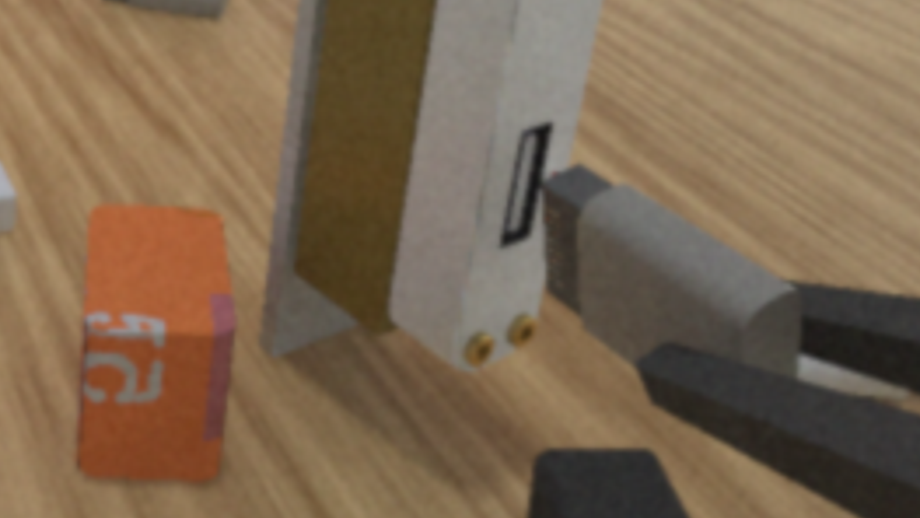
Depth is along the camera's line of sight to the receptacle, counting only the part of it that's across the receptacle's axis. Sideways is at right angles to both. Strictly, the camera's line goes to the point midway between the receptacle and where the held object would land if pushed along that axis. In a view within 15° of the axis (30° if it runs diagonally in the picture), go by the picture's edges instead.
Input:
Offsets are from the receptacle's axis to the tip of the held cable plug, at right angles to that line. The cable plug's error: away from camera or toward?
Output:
Toward the camera.

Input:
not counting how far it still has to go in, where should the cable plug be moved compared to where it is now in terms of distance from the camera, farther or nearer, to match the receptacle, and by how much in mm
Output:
farther, 5.2 mm

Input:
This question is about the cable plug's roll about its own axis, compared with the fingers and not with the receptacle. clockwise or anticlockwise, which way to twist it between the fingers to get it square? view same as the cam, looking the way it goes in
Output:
anticlockwise

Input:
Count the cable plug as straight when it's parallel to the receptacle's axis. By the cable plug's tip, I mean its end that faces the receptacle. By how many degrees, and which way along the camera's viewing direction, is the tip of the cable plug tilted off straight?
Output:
7° away from the camera

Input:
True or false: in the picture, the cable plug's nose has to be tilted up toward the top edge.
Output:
False

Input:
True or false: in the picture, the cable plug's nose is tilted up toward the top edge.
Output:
True

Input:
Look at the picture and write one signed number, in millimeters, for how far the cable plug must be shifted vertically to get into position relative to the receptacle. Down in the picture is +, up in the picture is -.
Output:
-2.9 mm

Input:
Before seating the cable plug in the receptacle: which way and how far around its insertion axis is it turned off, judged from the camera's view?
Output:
counterclockwise 15°

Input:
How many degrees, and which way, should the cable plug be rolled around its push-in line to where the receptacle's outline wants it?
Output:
15° clockwise.
